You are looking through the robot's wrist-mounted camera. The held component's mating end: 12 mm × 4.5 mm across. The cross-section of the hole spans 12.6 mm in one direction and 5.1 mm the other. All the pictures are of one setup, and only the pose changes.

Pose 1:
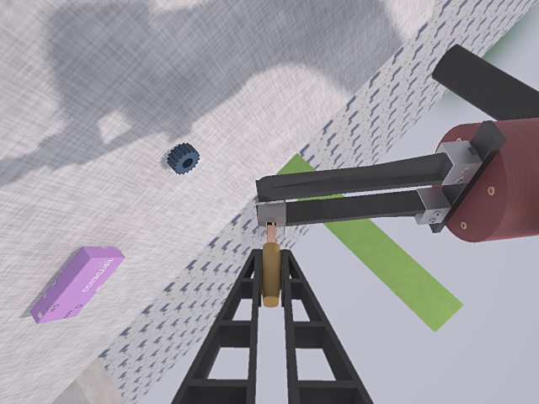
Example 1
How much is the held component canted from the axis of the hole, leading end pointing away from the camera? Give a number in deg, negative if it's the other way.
0

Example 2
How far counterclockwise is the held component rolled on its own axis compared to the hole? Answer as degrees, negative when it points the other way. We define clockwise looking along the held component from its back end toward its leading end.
0

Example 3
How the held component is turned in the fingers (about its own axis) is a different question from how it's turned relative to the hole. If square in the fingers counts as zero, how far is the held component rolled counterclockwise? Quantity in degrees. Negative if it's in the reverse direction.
0

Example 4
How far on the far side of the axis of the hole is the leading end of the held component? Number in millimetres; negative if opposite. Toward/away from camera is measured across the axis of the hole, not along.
0

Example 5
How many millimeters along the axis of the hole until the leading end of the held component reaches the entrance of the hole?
2 mm

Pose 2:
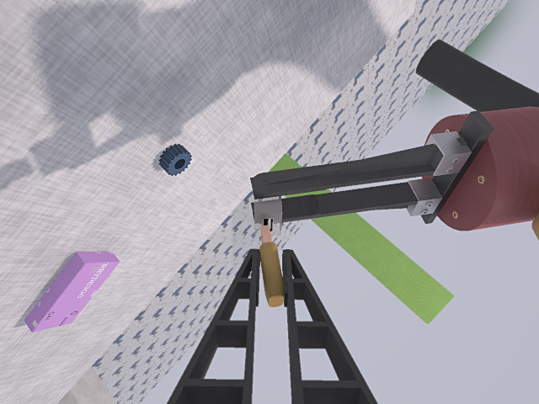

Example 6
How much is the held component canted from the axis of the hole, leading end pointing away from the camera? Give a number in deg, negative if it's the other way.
0

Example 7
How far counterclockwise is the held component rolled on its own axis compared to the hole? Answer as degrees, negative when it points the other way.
0

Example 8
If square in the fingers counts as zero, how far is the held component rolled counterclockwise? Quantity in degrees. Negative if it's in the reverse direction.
0

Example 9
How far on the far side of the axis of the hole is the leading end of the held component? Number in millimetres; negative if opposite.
0

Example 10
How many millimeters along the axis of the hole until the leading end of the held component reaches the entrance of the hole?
4 mm

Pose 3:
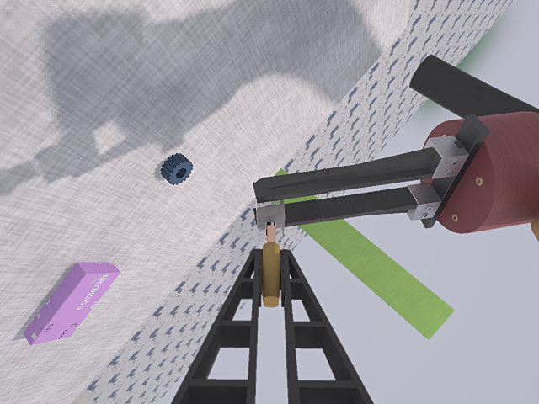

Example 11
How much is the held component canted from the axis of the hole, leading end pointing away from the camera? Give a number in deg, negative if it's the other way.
-3

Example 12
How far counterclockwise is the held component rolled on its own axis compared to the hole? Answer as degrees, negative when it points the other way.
0

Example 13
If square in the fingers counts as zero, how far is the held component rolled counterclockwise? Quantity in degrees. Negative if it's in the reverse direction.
0

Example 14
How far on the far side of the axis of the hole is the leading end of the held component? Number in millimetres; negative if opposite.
-2

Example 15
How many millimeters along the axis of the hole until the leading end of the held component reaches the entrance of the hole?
3 mm

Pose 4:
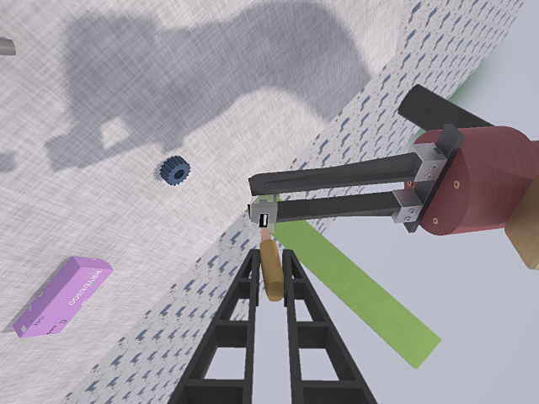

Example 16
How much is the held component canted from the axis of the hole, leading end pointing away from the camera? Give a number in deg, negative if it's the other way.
+11

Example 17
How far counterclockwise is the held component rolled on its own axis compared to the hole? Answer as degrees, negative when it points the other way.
+3

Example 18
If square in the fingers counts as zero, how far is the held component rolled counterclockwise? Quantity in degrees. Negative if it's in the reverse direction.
+1

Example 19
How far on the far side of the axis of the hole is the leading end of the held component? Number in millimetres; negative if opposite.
-4

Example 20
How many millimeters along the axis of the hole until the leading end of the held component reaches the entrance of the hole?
16 mm

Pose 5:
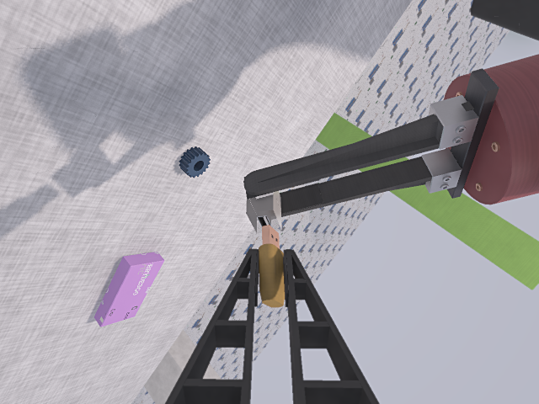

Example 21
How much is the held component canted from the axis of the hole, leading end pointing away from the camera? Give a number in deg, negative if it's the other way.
-2

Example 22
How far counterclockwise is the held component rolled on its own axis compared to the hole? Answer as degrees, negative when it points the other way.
+15

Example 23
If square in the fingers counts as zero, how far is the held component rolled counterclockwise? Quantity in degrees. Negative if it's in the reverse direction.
+29

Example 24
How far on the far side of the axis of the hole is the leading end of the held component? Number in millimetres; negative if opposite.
-2

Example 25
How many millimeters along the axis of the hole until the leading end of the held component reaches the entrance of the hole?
6 mm

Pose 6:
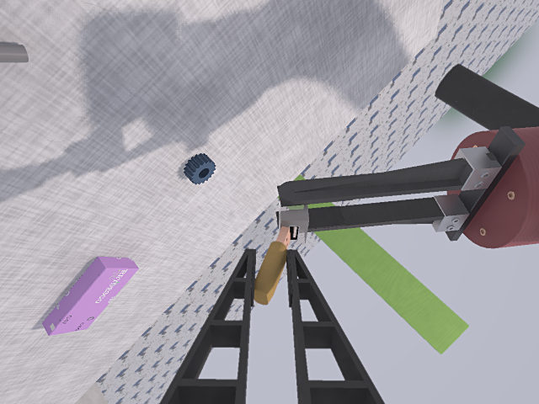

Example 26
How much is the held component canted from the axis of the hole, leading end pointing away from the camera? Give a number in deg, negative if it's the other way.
+2

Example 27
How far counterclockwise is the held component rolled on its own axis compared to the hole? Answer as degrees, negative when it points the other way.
+5

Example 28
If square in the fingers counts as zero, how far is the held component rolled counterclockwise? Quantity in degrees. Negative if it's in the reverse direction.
+5

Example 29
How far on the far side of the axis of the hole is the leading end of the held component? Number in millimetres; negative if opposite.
-1

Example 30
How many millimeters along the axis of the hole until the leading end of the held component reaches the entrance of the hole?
1 mm

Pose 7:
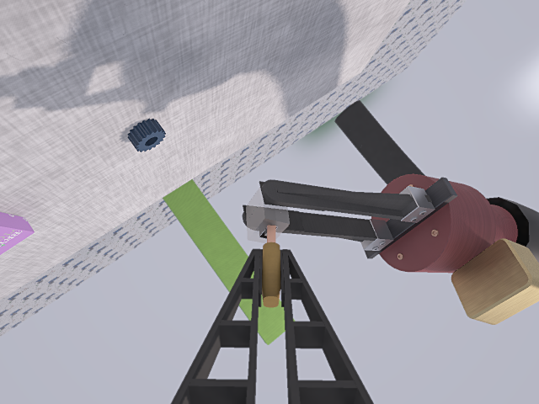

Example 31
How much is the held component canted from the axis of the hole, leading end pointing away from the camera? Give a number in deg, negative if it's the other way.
0

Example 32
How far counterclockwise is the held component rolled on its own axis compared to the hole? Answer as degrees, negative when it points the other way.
+26

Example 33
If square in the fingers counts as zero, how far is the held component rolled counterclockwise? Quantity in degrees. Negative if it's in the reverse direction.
0

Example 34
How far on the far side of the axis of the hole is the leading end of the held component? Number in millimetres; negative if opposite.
-1

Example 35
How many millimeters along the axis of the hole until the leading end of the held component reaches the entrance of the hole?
0 mm

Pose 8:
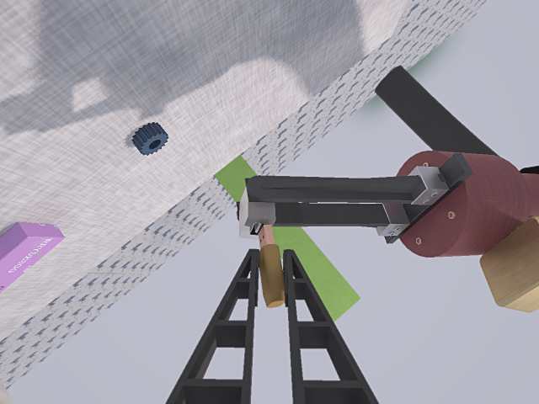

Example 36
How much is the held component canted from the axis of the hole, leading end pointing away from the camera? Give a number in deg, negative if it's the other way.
-7

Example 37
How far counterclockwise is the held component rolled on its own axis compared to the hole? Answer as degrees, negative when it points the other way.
0

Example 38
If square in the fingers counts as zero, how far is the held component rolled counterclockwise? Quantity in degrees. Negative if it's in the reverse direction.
-15

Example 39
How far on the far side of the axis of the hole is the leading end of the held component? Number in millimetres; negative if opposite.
-1

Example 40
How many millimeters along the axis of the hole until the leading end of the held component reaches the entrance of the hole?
1 mm
